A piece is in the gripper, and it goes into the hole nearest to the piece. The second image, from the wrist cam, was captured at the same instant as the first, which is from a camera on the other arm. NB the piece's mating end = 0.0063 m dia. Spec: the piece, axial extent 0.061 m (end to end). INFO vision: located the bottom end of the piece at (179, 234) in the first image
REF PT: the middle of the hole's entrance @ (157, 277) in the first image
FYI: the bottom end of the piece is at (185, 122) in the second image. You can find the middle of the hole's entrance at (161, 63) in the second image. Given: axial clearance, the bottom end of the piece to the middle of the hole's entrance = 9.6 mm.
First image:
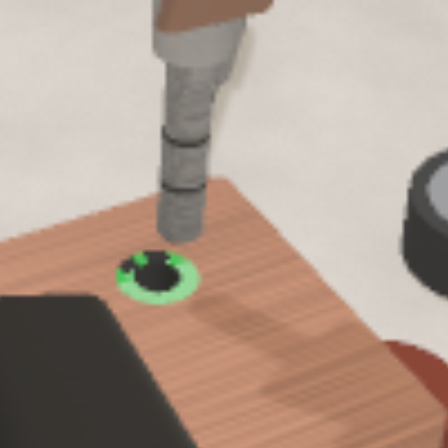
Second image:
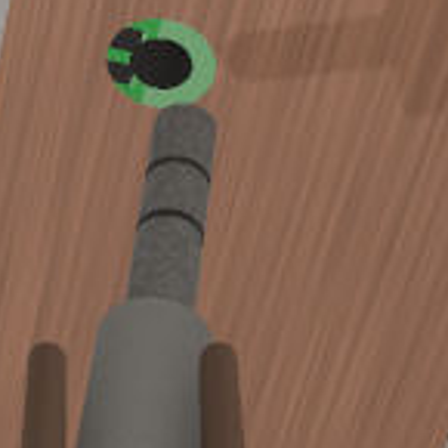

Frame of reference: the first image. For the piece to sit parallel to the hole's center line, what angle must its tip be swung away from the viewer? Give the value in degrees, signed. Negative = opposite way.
0
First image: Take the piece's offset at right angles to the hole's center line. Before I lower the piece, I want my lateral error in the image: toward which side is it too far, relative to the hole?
The right.
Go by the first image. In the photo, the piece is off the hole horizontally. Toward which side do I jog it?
The left side
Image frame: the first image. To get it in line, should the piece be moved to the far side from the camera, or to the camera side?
To the far side from the camera, 2 mm.
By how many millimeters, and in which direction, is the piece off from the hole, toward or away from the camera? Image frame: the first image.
2 mm toward the camera
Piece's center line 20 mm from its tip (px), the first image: (187, 111)
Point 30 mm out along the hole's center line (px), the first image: (168, 97)
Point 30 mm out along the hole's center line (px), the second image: (127, 263)
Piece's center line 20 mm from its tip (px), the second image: (166, 261)
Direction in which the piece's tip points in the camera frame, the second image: [0.11, -0.47, 0.88]
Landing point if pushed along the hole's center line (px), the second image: (194, 63)
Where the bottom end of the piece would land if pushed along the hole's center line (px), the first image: (175, 289)
